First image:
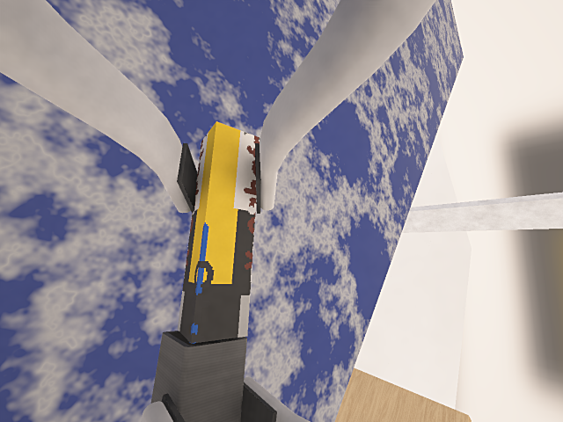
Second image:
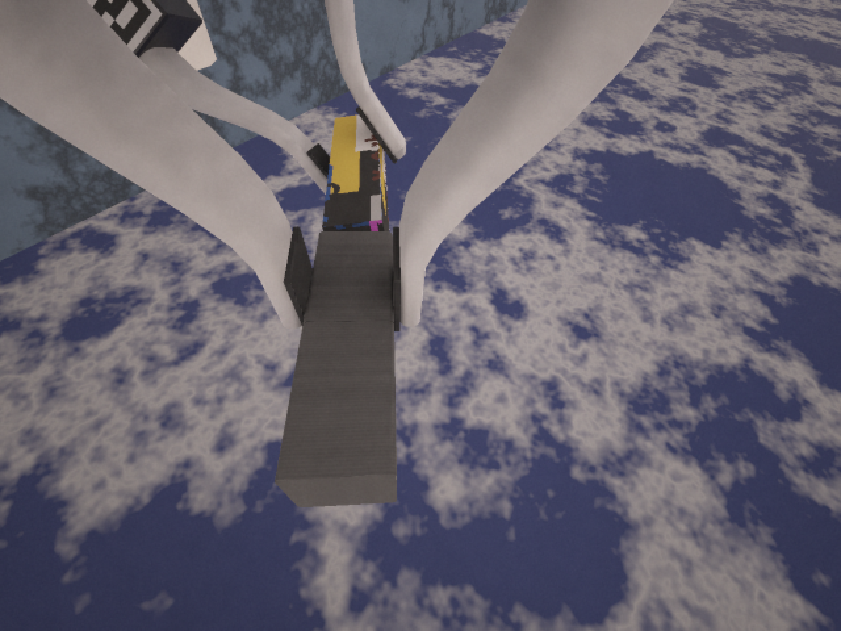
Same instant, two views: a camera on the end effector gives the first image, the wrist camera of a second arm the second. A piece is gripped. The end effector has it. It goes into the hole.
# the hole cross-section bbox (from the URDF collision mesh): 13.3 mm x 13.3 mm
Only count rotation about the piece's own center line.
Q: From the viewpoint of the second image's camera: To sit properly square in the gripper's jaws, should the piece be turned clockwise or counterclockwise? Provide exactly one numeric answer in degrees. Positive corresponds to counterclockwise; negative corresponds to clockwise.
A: 28.4

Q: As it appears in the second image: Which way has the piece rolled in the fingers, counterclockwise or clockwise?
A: clockwise

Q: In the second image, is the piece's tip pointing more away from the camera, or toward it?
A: toward

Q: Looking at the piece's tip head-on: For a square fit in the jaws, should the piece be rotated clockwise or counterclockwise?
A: counterclockwise
